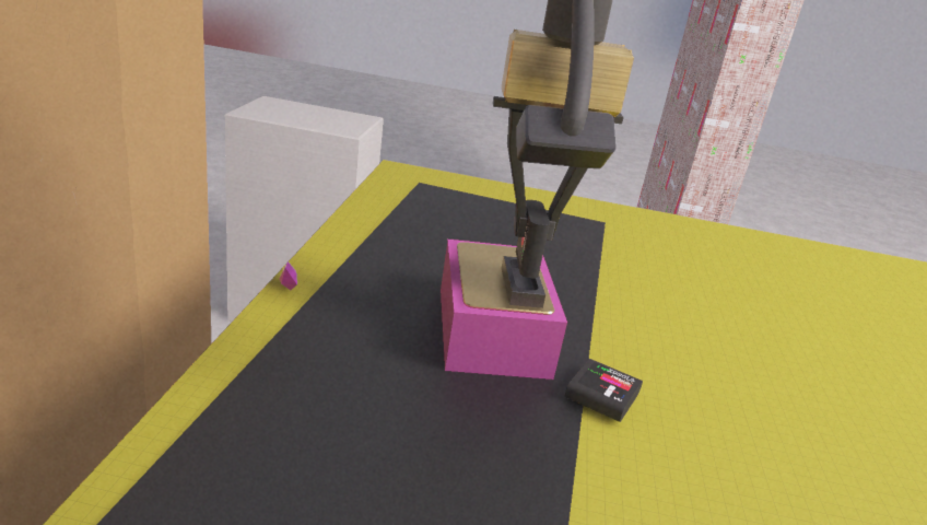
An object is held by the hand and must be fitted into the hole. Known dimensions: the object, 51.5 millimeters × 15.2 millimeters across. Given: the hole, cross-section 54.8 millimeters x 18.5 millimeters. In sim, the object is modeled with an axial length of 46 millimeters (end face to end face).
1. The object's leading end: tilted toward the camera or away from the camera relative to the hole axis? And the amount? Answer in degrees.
0°

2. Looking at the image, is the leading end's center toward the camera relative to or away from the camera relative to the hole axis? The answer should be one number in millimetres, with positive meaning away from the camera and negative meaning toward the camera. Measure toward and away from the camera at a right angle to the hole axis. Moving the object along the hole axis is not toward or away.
-0.6

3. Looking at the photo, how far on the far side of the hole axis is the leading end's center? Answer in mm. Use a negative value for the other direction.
-0.6

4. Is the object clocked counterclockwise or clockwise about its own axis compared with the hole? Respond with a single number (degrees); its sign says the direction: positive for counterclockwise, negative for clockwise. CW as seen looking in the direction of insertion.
-2
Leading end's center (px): (526, 263)
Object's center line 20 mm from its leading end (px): (531, 241)
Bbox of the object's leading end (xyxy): [515, 249, 538, 278]
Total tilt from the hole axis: 0°
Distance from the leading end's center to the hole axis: 0.9 mm
